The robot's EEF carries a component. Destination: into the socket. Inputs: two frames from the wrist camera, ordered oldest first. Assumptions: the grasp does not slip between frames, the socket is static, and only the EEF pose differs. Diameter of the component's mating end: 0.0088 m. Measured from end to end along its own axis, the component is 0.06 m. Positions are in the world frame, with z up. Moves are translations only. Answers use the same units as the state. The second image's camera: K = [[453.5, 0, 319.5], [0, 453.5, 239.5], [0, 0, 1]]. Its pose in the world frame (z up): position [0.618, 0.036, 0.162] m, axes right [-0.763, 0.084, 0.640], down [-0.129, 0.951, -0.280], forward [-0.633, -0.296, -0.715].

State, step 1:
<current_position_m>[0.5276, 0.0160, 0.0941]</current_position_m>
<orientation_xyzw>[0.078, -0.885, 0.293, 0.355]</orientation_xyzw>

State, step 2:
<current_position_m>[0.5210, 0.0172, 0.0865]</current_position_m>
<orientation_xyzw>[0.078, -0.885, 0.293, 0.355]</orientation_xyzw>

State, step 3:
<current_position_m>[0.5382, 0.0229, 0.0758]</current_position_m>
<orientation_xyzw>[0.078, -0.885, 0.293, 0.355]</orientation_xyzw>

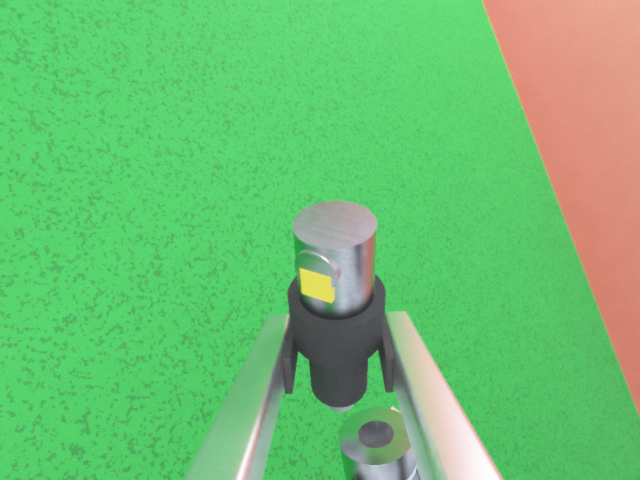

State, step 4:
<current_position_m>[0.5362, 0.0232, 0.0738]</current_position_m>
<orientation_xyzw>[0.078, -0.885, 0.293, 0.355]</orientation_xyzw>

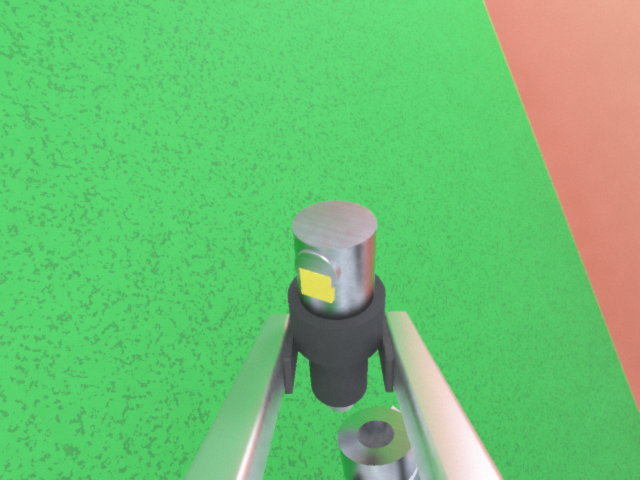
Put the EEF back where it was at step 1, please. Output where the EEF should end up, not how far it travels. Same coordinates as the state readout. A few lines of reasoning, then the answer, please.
Now at [0.5362, 0.0232, 0.0738]
Move by [-0.0086, -0.0072, 0.0203]
x: 0.5362 - 0.0086 = 0.5276
y: 0.0232 - 0.0072 = 0.0160
z: 0.0738 + 0.0203 = 0.0941
So: [0.5276, 0.0160, 0.0941]

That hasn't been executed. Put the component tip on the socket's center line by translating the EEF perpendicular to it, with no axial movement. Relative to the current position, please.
[-0.0020, 0.0042, 0.0104]

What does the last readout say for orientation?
[0.078, -0.885, 0.293, 0.355]
